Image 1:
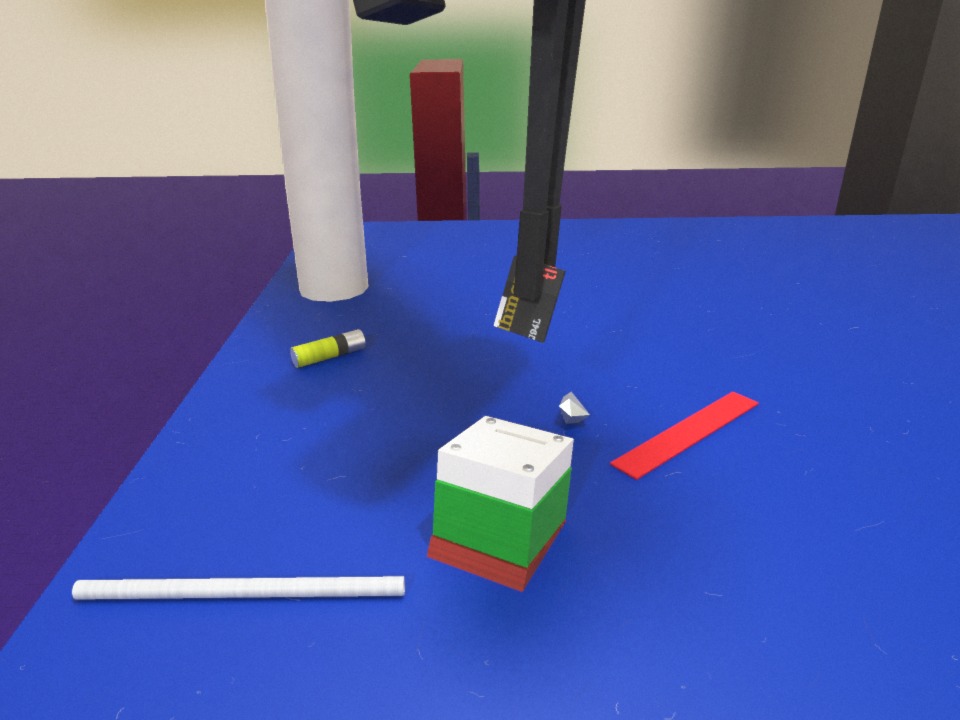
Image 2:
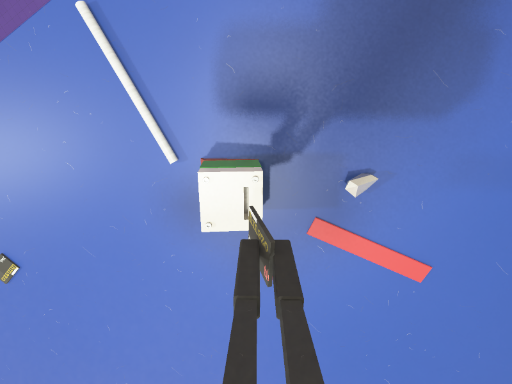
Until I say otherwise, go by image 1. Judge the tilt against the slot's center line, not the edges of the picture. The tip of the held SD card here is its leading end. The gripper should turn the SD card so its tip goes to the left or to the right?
So the tip goes to the right.

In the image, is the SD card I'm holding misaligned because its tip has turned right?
No

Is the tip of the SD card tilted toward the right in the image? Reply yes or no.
no

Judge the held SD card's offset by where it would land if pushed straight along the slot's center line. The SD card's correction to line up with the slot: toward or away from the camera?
Toward

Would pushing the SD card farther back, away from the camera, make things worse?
Yes

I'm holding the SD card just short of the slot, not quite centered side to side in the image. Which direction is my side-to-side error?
Leftward.

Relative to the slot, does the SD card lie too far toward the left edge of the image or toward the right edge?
It lies too far toward the left edge.

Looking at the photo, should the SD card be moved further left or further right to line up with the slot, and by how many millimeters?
Further right, 4.8 mm

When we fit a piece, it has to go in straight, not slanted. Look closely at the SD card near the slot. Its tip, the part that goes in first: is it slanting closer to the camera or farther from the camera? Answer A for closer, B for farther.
A

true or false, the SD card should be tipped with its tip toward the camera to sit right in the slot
false
